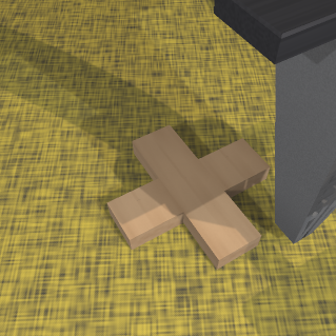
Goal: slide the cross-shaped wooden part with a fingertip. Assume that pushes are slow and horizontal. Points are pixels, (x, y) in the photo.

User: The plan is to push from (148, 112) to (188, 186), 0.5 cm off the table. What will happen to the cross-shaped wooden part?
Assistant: It slides along with almost no turn.
